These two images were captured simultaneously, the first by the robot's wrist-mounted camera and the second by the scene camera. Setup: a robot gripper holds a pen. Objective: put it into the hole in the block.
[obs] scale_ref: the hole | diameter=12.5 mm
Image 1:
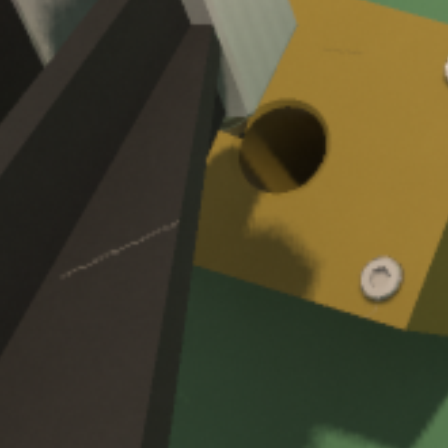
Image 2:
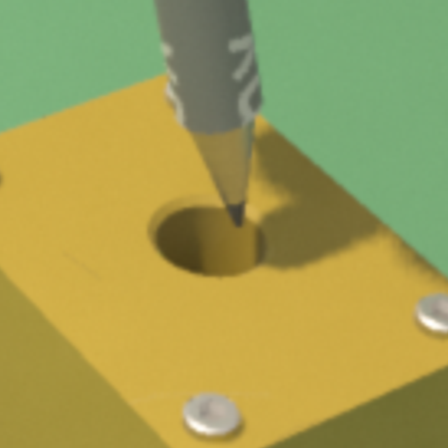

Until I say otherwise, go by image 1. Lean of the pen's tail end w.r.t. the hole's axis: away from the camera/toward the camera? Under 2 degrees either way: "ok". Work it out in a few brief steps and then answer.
Leading end at (241, 135)
10 mm back along its center line: (228, 111)
If it were straight, that would be at (209, 122)
The difference has a component of 10.5 px toward the camera
At about 7.01 px/mm, that's 10.5 / 7.01 = 1.5 mm
Its tail end leans asin(1.5 / 10) = 9° that way, so its leading end points away from the camera
Final answer: toward
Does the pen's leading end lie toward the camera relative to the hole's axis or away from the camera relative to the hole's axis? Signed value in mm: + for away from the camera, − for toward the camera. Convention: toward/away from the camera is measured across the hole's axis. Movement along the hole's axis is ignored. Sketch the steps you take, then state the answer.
Image 1: leading end at (241, 135), hole at (280, 148)
Image 2: leading end at (239, 225), hole at (212, 234)
Let g be the gap along the axis, d the offset away from image 1's camera, and s the offset downward in image 1
s ≈ 0.2 mm
In image 1 it looks 5.5 mm out along the axis: 0.41 g + 0.91 d = 5.5
In image 2 it looks 1.4 mm out along the axis: 0.78 g - 0.49 d + 0.39 s = 1.4
Solving: g = 4.3 mm, d = 4.1 mm
Final answer: 4.1
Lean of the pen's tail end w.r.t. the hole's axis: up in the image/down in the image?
up
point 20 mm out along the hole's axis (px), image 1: (218, 124)
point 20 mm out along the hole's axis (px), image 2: (237, 83)
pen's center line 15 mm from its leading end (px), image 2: (219, 110)
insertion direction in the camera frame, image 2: [-0.03, 0.68, 0.74]
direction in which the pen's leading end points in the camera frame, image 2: [0.24, 0.68, 0.70]
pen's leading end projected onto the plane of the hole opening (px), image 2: (233, 256)
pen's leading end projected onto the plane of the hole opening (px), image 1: (254, 140)
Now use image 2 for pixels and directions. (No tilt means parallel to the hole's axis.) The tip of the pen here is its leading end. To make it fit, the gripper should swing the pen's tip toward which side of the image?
Left
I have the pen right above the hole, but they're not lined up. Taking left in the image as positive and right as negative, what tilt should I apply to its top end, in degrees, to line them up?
-15°
